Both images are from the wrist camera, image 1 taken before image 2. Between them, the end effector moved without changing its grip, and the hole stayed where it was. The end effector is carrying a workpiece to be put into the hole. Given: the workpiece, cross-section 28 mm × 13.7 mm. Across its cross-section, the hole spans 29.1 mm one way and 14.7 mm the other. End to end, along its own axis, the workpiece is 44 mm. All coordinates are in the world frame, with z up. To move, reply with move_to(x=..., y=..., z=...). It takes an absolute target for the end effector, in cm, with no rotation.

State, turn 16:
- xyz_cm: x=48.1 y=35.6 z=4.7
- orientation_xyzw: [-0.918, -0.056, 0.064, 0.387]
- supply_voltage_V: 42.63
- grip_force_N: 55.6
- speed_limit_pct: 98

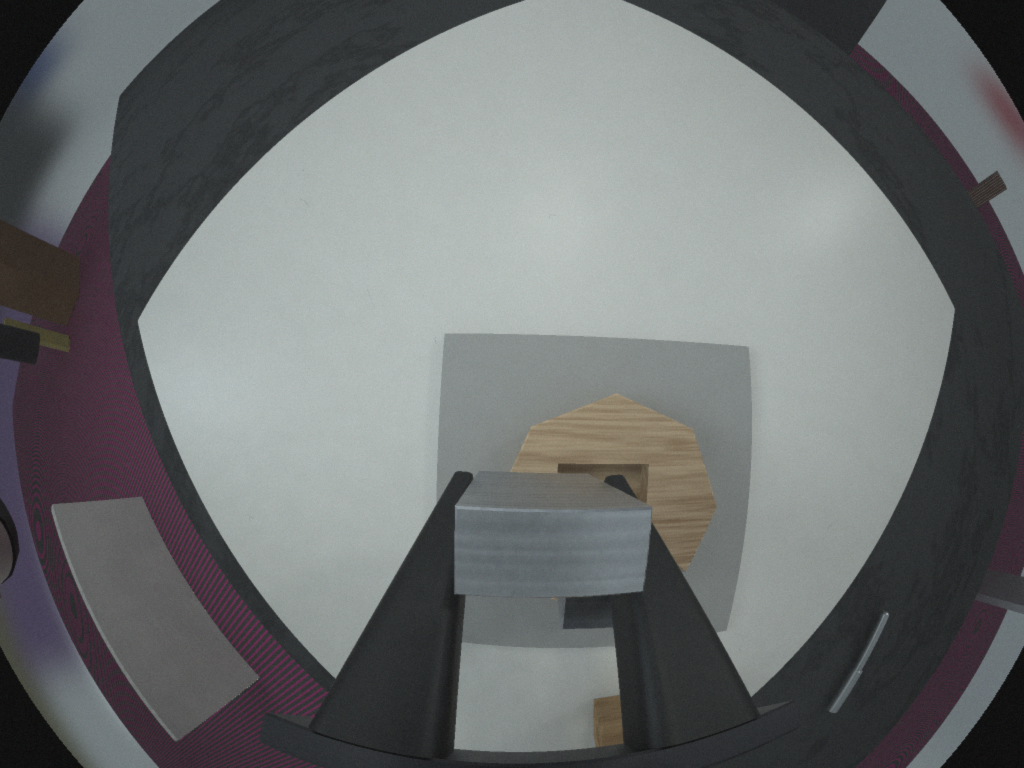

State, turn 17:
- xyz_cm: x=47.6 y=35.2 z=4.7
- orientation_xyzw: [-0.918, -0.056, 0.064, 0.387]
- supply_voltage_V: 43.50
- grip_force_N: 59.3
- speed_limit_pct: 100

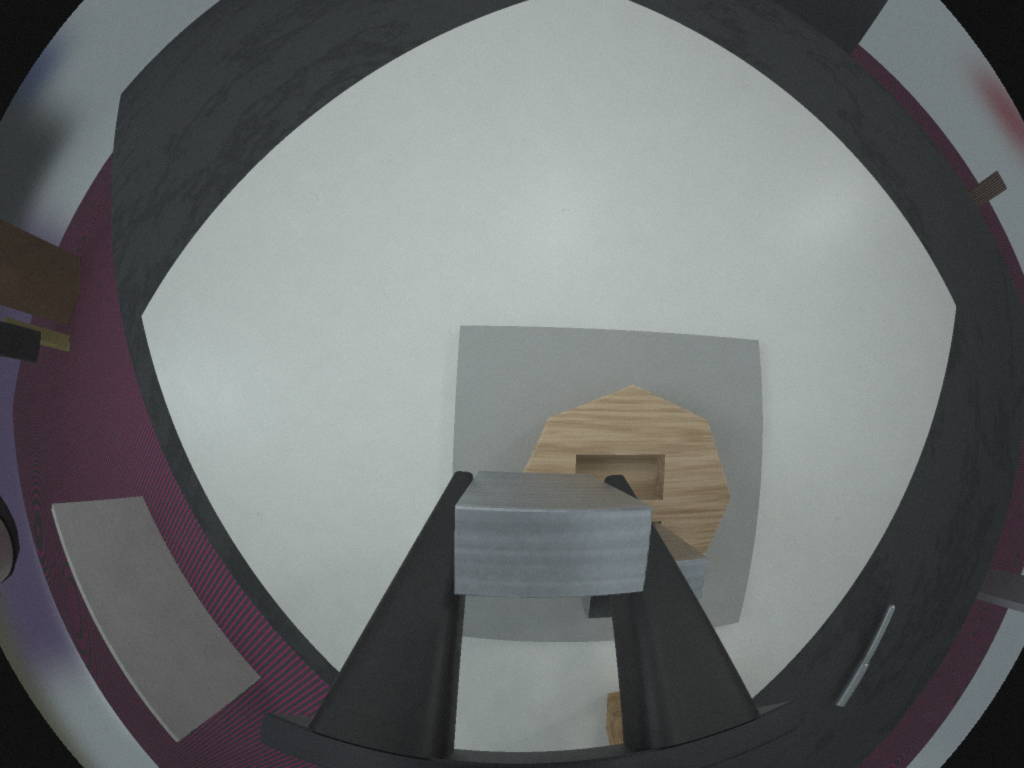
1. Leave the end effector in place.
move_to(x=47.6, y=35.2, z=4.7)
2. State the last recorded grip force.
59.3 N
